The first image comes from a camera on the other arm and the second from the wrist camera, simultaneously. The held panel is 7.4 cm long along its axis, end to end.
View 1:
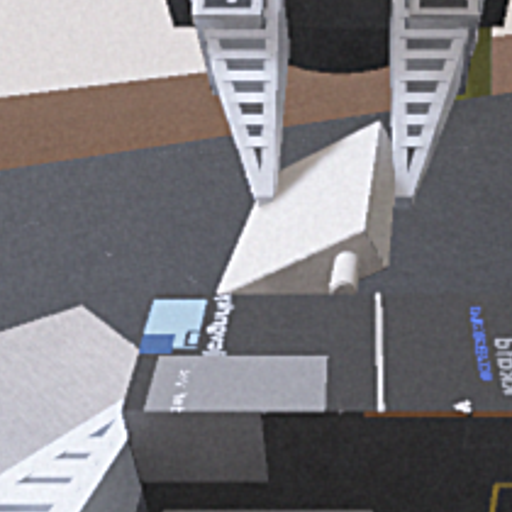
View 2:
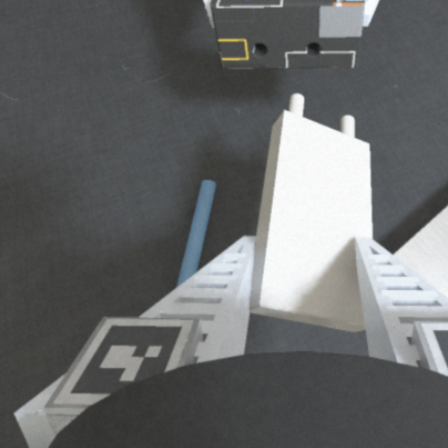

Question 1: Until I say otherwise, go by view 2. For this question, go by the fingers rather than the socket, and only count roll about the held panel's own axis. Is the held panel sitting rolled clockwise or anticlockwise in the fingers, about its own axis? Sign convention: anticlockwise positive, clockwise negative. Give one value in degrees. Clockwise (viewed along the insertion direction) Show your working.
Across its tip, its midline runs from (291,94) to (352,120)
Square in the fingers, that would run from (287,106) to (358,109)
So it's rolled about 28° clockwise
Answer: -28
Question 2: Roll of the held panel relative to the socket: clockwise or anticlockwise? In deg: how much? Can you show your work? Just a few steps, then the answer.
Across its tip, its midline runs from (291,94) to (352,120)
Matched to the socket, that would run from (287,106) to (358,109)
So it's rolled about 29° clockwise
Answer: Clockwise, 29°
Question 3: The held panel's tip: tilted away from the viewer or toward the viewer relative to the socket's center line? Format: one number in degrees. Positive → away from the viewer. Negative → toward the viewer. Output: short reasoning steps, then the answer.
If it were straight, the held panel would be seen about 39° from end-on
It's seen about 48° from end-on
Its back end leans 48 - 39 = 9° away from the viewer, so its tip points toward the viewer
Answer: -9
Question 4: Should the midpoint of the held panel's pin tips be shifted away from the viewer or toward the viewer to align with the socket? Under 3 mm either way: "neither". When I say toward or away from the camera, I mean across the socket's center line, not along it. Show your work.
View 2: tip at (323,108), socket at (286,50)
View 1: tip at (291,316), socket at (369,383)
Let g be the gap along the axis, d the offset away from view 2's camera, and s the offset to the right in view 2
s ≈ 14.2 mm
In view 2 it looks 19.3 mm out along the axis: 0.51 g + 0.86 d - 0.08 s = 19.3
In view 1 it looks 12.2 mm out along the axis: 0.72 g - 0.69 d = 12.2
Solving: g = 25.3 mm, d = 8.7 mm
Answer: Toward
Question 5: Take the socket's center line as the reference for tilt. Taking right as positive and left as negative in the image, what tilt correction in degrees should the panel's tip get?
-4°
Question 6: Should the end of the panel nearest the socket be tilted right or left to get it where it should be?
left
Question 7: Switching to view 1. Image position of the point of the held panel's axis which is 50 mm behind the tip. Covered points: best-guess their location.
(321,202)
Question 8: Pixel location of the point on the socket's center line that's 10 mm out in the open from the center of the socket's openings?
(369,338)
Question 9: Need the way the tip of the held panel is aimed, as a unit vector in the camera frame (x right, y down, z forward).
[-0.07, 0.49, -0.87]
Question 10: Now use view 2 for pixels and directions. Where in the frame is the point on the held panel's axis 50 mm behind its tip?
(316,235)
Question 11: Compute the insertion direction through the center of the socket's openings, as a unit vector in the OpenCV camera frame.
[0.02, -0.74, 0.67]
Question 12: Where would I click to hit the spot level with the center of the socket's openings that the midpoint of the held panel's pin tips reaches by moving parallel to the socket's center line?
(321,69)
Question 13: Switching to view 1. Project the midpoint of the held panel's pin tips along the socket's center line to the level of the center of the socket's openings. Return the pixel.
(280,422)
